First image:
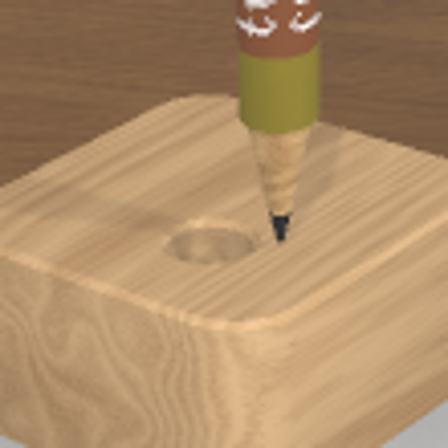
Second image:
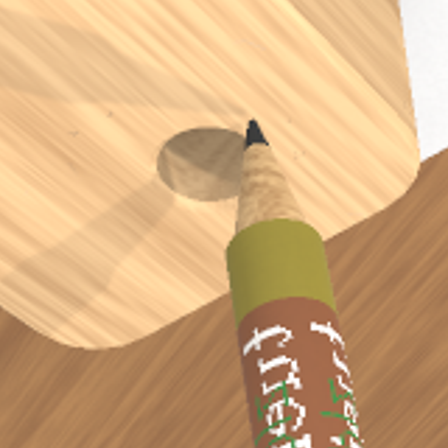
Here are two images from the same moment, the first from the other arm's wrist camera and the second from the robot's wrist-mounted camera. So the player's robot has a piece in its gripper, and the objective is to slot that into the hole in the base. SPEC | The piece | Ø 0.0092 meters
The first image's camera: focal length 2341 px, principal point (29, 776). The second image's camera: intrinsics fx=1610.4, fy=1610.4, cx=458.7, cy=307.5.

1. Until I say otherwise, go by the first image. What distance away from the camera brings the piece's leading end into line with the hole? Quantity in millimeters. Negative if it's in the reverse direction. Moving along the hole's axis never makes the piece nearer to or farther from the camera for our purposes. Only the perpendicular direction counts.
2.4

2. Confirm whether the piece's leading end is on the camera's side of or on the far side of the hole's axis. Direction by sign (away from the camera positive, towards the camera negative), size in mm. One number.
-2.4

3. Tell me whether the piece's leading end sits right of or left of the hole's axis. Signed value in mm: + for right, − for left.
8.5

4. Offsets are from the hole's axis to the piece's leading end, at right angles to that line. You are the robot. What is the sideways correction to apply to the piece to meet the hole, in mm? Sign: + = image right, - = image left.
-8.5 mm

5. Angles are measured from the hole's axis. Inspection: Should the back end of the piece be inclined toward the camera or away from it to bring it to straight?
The back end should be inclined 6° away from the camera.

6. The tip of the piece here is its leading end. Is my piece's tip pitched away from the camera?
Yes.

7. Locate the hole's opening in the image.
(209, 240)

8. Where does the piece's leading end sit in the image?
(280, 240)

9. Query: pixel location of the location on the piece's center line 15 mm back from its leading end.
(279, 127)

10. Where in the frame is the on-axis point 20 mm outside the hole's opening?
(208, 82)

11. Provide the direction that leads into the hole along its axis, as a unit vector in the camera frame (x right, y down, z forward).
[0.05, 0.78, 0.62]

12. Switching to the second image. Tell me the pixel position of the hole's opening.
(209, 171)

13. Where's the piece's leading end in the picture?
(252, 122)

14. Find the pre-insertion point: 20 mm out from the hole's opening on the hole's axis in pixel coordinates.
(211, 318)

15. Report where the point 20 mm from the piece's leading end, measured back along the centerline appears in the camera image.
(279, 277)

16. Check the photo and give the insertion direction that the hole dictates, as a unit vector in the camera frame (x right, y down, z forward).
[-0.11, -0.76, 0.64]

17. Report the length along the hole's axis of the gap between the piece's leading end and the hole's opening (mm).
1.1

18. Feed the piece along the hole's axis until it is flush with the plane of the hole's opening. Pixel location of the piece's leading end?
(252, 115)

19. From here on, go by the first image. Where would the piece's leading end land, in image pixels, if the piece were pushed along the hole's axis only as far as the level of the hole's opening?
(280, 248)
